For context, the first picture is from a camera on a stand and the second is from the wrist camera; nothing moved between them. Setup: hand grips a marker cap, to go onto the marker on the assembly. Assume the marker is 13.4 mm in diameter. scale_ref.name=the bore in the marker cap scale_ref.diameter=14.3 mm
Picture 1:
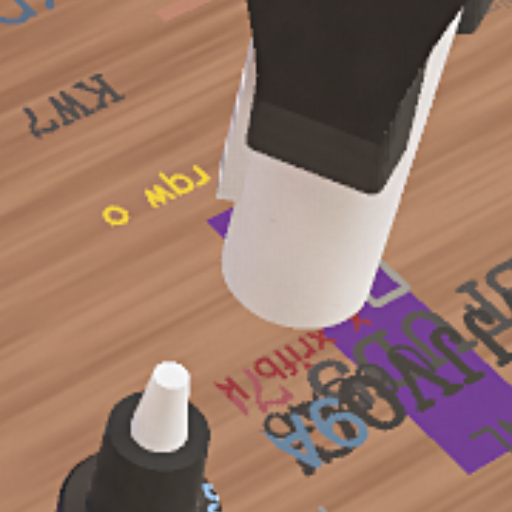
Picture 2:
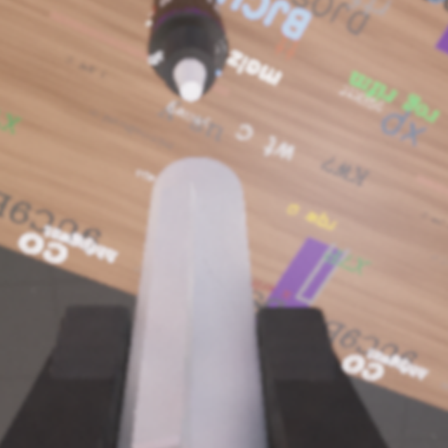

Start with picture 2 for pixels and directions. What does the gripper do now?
Swing the marker cap's rear end 3 deg to the right, pivoting on its leading end. Shift the marker cap 10.6 mm nearer to the camera. Then slide it straight on.
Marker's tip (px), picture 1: [171, 375]
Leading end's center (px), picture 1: [295, 271]
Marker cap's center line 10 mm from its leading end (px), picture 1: [314, 209]
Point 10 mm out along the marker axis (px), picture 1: [184, 316]
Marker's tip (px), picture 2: [191, 91]
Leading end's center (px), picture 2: [197, 195]
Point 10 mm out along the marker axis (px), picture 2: [192, 111]
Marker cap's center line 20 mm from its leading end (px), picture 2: [196, 272]
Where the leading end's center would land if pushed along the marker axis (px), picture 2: [193, 136]
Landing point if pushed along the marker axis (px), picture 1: [258, 409]
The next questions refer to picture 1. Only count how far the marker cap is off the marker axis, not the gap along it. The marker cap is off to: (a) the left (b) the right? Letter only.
b
